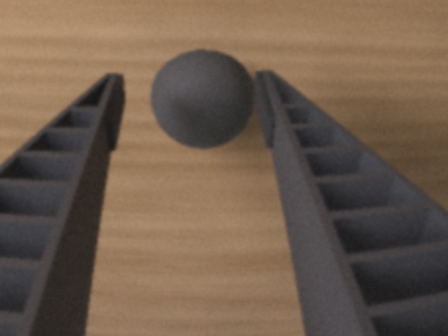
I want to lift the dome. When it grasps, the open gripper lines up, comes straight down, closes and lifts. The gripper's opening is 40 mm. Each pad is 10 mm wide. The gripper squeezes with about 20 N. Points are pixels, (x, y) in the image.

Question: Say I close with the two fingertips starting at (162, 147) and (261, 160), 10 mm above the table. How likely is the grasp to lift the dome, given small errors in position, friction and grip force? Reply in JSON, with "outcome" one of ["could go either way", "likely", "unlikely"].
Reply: {"outcome": "unlikely"}
